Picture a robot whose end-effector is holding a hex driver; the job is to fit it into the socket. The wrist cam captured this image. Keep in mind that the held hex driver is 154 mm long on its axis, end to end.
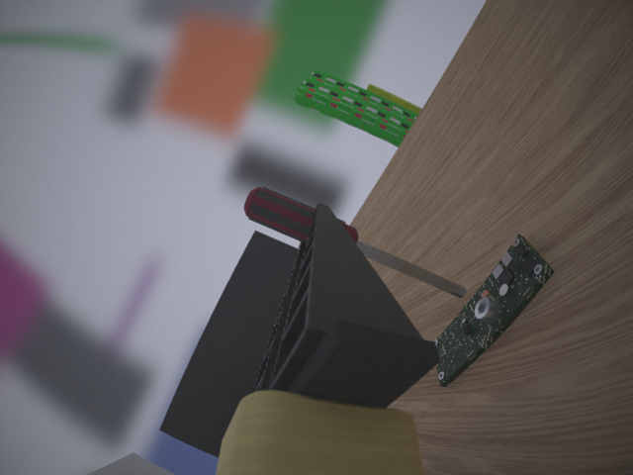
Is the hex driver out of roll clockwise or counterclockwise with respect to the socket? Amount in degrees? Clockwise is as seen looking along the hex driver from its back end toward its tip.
Unclear from this view: somewhere between 7° clockwise and 27° counterclockwise. A closer look or another angle would help.
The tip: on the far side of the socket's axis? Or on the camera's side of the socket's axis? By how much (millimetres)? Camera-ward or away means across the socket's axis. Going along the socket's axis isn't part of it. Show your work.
Tip at (463, 293), socket at (481, 307)
Gap along the axis ≈ 9.1 mm
Pushed straight in, it lands at (472, 297)
Its miss has a component of 12.7 px away from the camera
Scale that way ≈ 0.83 px/mm
Offset = 12.7 / 0.83 = 15.3 mm
Answer: 15.3 mm to the far side
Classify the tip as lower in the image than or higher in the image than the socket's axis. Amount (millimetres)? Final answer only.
3.9 mm higher
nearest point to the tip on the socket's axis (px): (472, 303)
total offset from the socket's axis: 15.9 mm
